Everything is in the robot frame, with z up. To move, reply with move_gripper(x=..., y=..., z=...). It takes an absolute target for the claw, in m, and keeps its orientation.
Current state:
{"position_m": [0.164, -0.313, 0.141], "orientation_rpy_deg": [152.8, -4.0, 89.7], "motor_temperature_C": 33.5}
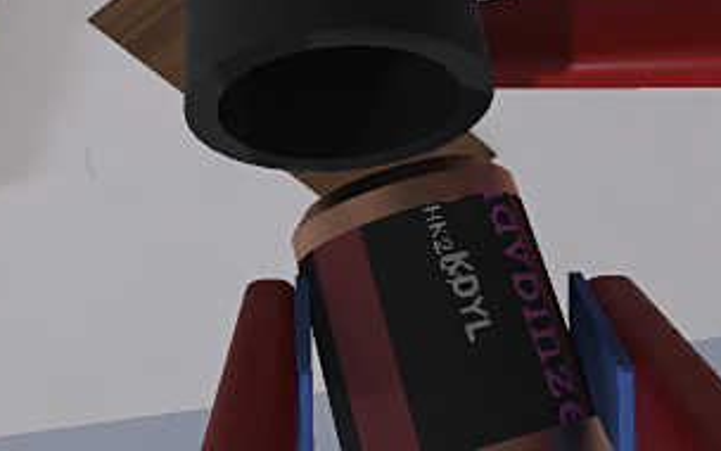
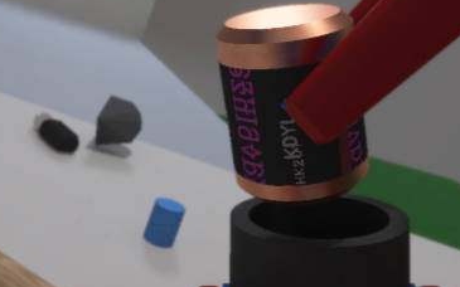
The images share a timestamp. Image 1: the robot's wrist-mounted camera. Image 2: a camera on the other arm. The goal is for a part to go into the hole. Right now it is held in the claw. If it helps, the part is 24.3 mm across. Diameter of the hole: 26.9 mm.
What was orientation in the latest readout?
[152.8, -4.0, 89.7]

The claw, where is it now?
[0.164, -0.313, 0.141]
